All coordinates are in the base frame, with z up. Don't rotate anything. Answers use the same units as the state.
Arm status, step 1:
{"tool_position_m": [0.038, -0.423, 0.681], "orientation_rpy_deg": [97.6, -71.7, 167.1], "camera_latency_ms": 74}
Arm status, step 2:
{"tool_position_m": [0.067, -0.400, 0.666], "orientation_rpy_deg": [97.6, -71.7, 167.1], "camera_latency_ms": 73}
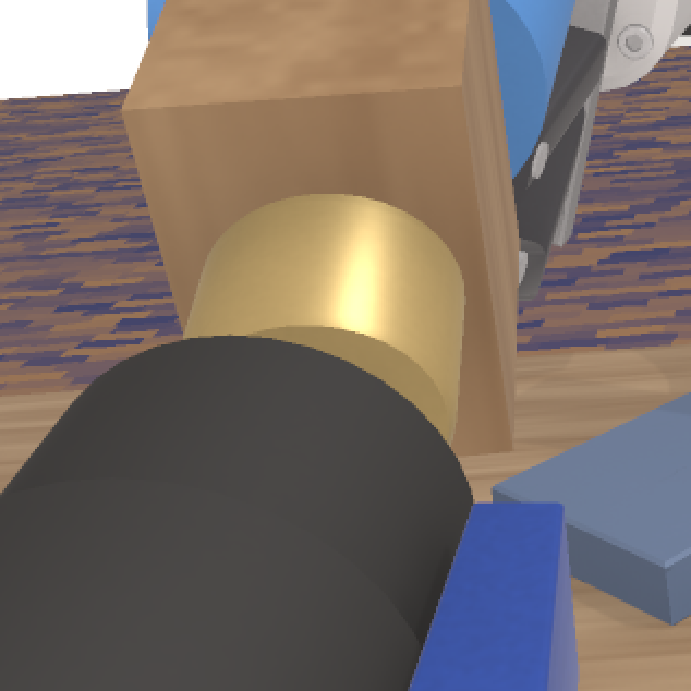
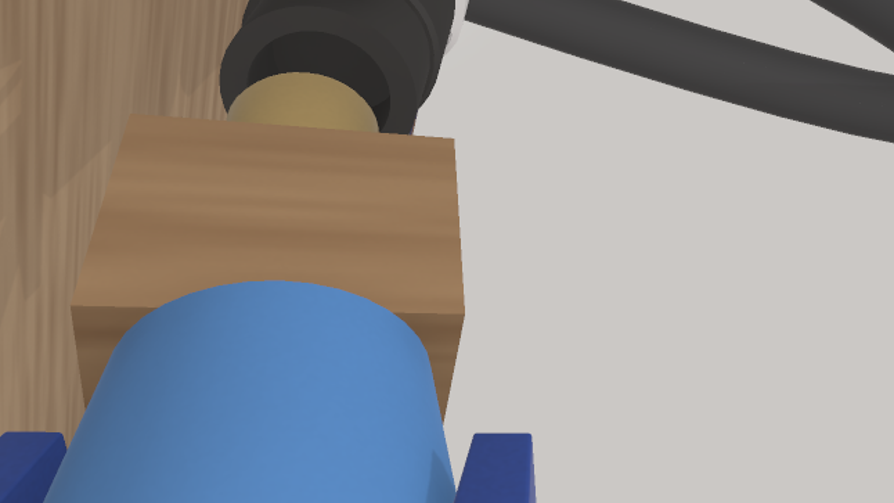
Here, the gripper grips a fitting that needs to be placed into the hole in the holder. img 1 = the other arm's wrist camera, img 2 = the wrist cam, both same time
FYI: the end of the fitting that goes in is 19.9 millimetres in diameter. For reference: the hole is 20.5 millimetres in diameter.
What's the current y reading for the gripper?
-0.400
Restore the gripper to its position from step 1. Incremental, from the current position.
[-0.029, -0.023, 0.015]
